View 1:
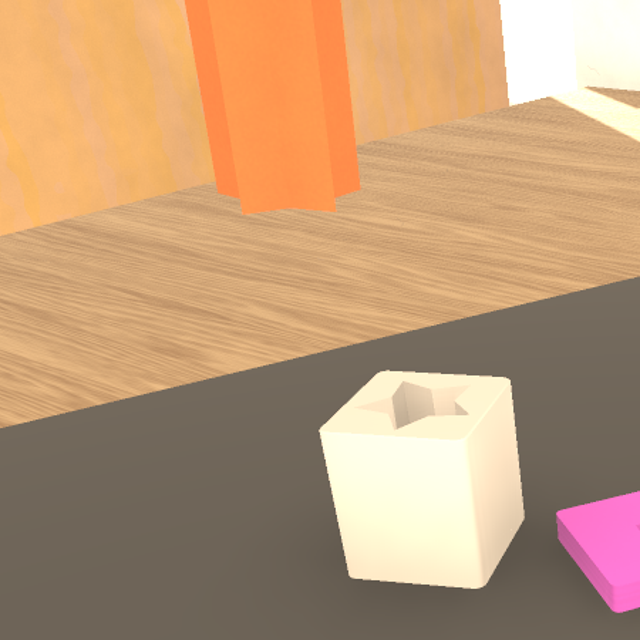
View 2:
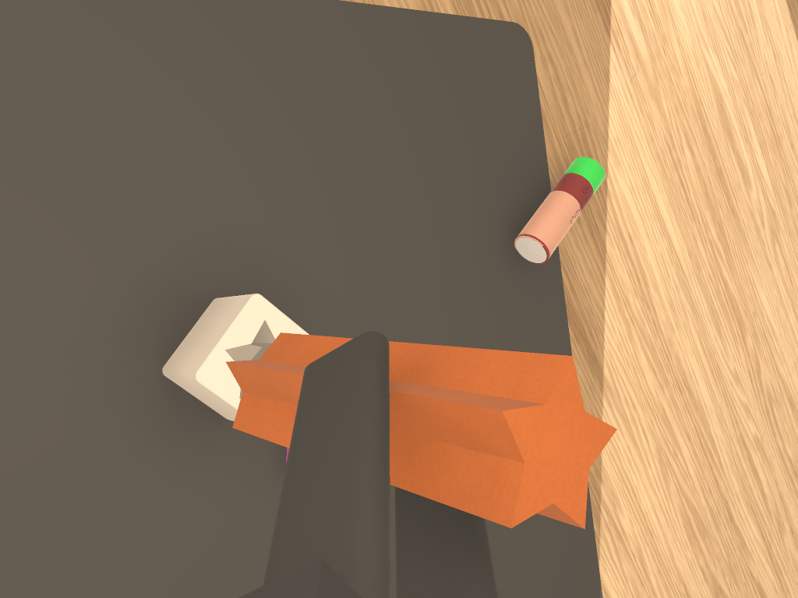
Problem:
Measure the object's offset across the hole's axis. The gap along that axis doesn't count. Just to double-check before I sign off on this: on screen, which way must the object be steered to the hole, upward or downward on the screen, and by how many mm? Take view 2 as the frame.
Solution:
Upward, 7.2 mm

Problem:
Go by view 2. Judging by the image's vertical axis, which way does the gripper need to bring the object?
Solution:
Up

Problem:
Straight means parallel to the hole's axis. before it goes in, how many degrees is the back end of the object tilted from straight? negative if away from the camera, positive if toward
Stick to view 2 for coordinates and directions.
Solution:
-3°

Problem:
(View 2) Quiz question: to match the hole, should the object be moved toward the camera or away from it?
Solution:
Away from it

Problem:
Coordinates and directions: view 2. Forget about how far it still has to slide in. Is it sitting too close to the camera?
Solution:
Yes

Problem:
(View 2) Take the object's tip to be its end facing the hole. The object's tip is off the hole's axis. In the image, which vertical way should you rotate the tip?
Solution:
Down

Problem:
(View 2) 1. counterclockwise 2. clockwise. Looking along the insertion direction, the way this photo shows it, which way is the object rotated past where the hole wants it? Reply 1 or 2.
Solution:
2
